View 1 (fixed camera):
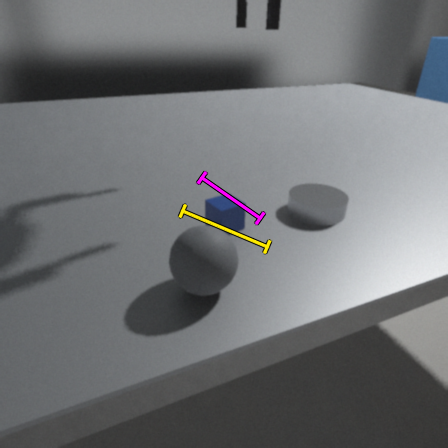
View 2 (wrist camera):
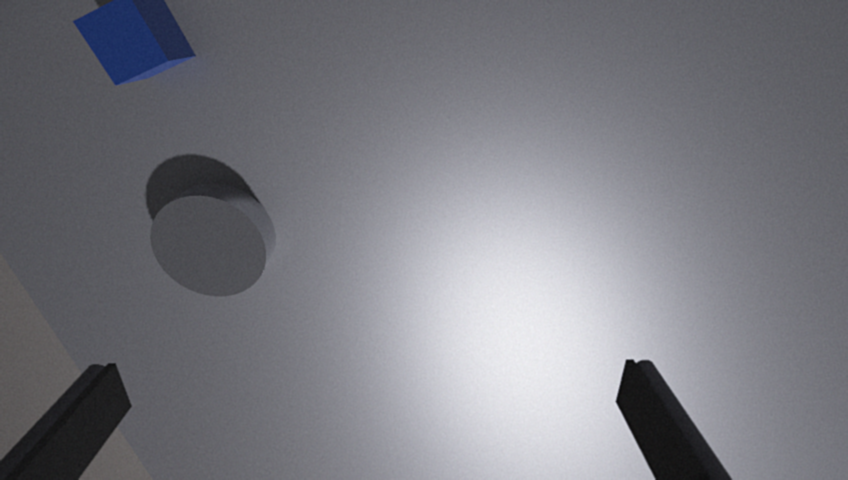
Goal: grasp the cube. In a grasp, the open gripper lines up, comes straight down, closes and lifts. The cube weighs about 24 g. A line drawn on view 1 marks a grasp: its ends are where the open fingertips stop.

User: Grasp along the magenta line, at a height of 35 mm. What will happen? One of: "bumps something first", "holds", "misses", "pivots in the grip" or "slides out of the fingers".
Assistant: misses
